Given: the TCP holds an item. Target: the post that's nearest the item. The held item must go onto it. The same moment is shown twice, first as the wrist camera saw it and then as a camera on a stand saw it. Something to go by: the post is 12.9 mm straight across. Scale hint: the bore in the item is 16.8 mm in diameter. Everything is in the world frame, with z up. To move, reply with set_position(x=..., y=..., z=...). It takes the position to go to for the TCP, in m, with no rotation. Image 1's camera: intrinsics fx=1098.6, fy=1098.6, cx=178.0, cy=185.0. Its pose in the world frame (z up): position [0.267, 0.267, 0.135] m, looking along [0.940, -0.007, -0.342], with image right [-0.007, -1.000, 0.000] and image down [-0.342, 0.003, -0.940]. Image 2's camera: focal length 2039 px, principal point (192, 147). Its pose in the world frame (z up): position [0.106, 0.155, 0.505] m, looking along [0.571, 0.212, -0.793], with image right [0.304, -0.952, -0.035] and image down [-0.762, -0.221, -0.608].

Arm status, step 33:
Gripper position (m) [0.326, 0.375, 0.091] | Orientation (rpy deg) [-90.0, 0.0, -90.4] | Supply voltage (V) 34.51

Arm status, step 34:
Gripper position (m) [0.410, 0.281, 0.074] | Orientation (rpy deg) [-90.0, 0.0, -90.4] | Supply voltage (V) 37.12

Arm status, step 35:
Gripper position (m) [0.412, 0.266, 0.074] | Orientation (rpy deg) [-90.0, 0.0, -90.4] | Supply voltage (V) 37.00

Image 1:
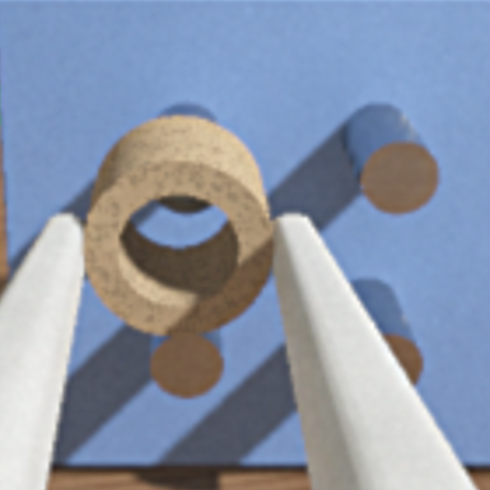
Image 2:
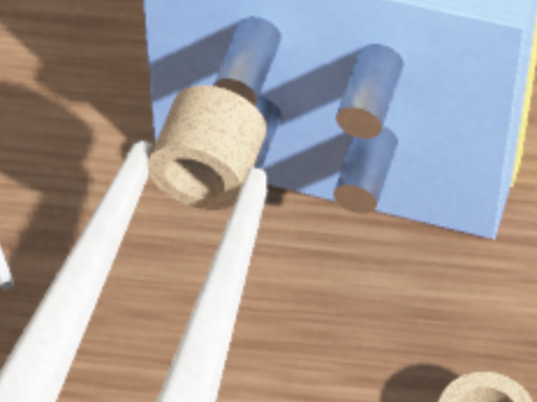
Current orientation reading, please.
[-90.0, 0.0, -90.4]
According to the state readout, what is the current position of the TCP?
[0.412, 0.266, 0.074]
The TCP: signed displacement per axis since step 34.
[0.002, -0.015, 0.000]
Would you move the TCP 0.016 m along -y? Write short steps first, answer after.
Now at [0.412, 0.266, 0.074]
Move by [0.000, -0.016, 0.000]
x: 0.412 + 0.000 = 0.412
y: 0.266 - 0.016 = 0.250
z: 0.074 + 0.000 = 0.074
=> set_position(x=0.412, y=0.250, z=0.074)
